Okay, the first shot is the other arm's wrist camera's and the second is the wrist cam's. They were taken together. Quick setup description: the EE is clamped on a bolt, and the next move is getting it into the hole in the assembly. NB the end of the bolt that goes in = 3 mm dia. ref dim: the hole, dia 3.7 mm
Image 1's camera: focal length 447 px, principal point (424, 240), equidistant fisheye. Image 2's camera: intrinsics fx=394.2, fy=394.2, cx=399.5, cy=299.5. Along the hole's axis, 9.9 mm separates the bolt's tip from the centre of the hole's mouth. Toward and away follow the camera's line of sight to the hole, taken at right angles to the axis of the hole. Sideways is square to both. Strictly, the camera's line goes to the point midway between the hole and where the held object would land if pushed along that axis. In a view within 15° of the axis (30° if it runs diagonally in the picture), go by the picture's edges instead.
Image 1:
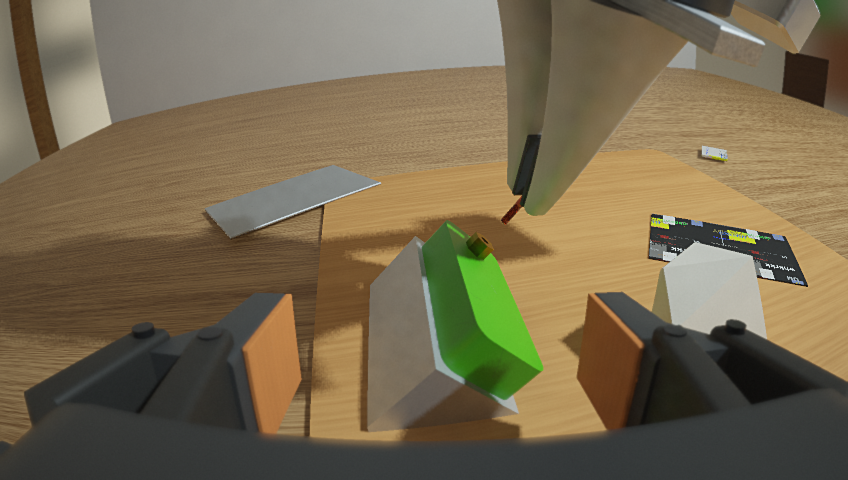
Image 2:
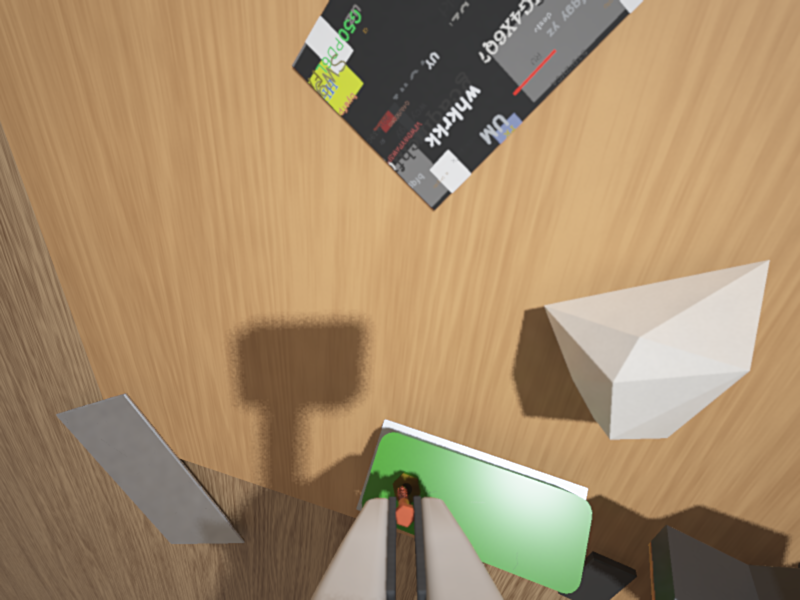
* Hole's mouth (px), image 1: (485, 240)
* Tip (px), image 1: (503, 221)
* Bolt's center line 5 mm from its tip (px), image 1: (512, 212)
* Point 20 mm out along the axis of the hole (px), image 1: (521, 202)
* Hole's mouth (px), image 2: (406, 489)
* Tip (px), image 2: (402, 491)
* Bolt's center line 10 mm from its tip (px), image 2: (403, 504)
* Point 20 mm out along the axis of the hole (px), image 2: (401, 500)
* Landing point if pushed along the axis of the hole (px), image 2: (404, 486)
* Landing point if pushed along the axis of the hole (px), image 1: (485, 240)
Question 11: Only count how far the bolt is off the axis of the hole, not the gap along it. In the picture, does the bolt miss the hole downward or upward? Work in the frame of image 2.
It misses upward in the picture.
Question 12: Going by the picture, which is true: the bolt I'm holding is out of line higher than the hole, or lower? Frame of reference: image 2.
higher
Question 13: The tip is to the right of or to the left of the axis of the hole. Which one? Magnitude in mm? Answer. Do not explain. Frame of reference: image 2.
0.6 mm left
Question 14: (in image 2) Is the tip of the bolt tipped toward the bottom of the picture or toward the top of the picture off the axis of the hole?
Up
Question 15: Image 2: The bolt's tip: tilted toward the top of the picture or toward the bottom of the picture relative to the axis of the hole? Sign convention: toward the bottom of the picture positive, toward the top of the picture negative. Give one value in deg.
-11
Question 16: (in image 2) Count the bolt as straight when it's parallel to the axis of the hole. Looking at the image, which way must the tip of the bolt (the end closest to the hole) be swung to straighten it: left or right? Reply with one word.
right
